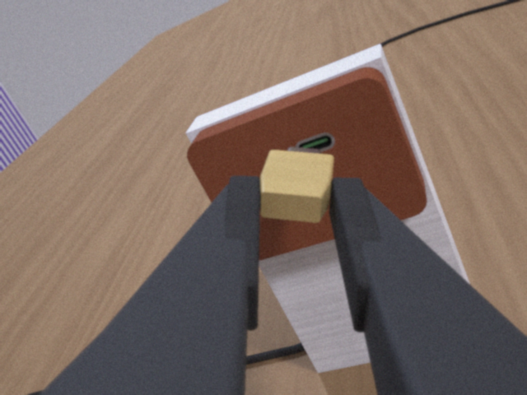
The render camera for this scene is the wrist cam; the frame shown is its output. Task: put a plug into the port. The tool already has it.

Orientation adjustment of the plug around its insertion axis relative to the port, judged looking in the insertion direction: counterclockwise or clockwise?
counterclockwise
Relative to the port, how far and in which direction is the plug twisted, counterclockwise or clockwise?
It's twisted 26° clockwise.
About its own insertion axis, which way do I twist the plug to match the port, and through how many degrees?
Counterclockwise, through 26 degrees.
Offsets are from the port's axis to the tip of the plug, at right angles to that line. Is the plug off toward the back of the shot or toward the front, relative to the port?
Toward the front
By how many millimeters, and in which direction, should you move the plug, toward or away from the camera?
3 mm away from the camera
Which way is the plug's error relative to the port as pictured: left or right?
Left
